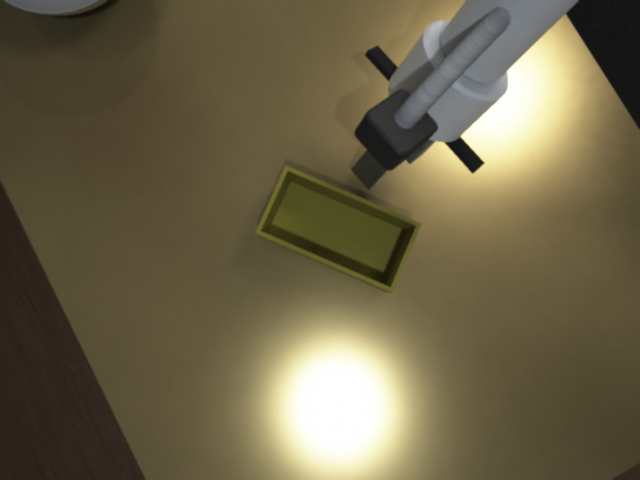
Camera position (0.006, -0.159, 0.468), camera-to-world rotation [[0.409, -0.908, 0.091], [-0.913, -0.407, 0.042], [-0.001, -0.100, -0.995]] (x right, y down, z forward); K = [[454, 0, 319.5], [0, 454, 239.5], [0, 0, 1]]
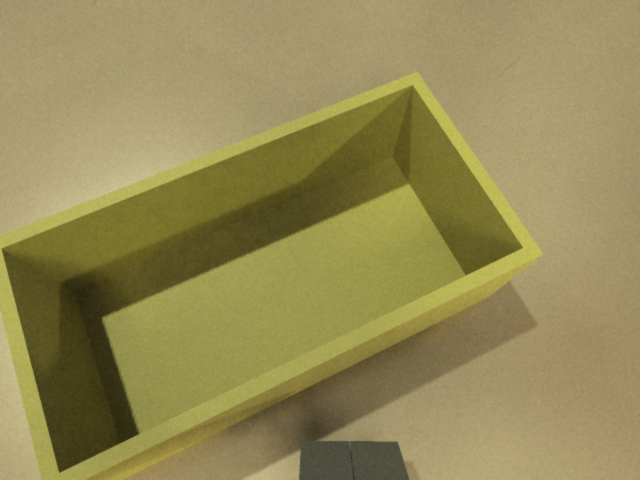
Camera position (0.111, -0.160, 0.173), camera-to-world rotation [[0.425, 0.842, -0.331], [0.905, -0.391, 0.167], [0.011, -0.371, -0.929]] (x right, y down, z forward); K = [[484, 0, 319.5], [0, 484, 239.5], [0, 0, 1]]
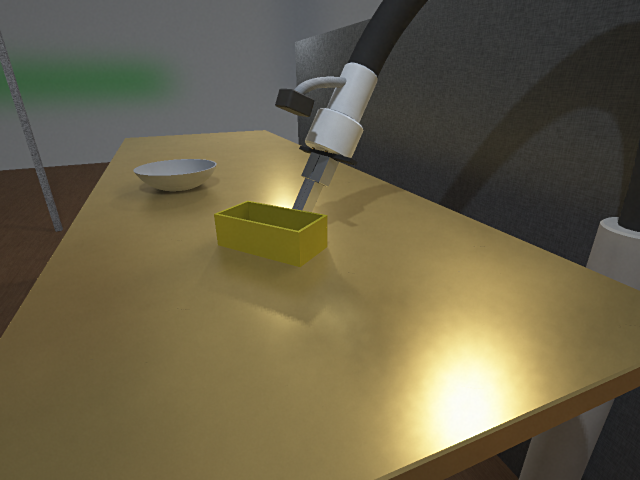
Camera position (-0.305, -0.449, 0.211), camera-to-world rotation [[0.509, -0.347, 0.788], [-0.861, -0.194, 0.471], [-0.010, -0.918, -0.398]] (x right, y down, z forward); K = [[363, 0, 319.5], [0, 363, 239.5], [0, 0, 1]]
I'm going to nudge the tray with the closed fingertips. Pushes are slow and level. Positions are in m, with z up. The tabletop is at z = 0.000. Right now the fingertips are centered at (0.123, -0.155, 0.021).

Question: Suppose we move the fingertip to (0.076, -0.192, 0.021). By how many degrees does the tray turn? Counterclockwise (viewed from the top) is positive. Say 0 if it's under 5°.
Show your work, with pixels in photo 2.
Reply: The push goes from (348, 468) to (170, 371).
In photo 2, it goes mostly left.
The center of mass is at (272, 278).
The push's line passes below the center of mass.
Pushing left, below the center of mass, turns it clockwise.
Answer: -22
